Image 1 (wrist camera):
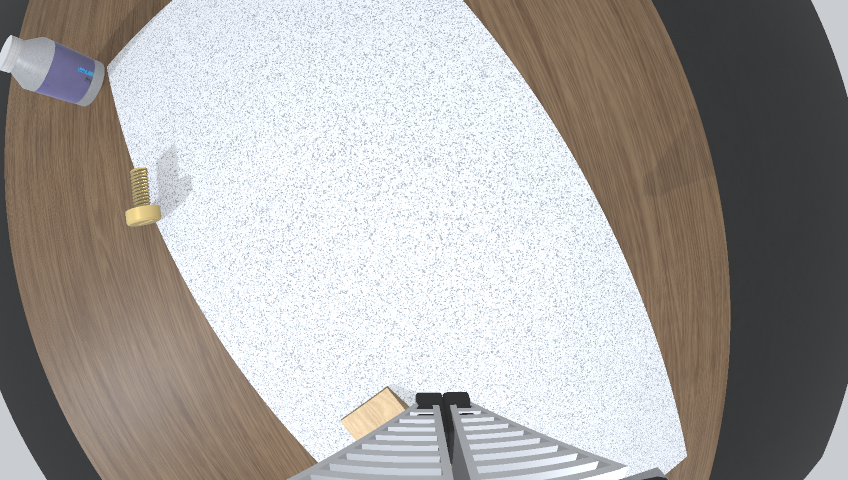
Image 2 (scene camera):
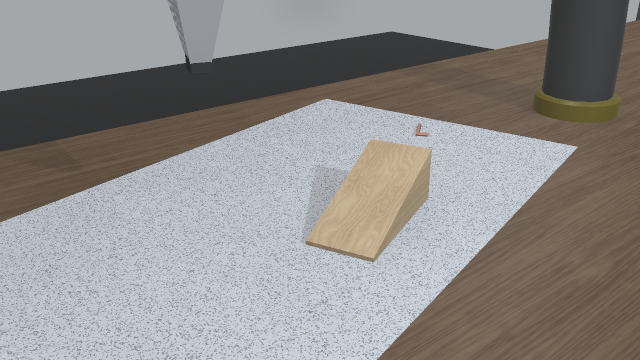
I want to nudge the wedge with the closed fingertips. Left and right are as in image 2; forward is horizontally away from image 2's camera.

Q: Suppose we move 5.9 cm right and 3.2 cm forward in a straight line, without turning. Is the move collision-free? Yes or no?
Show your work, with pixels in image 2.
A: Path of the gripper's tip: (199, 71) to (299, 58)
Height above the table: 11.5 cm to 11.5 cm
Nothing is in the way.
Answer: Yes
